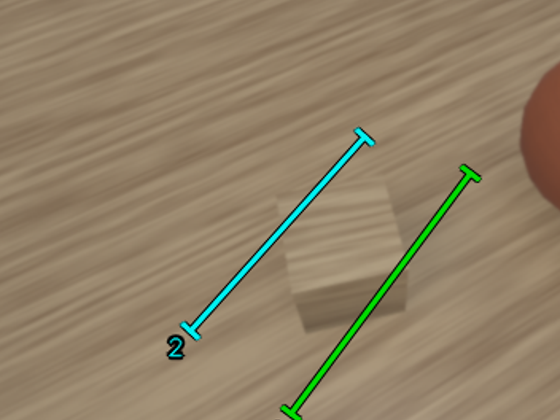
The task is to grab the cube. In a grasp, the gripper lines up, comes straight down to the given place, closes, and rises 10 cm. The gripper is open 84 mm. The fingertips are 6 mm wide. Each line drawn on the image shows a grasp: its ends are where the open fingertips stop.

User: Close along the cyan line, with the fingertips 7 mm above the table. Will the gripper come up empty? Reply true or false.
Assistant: true
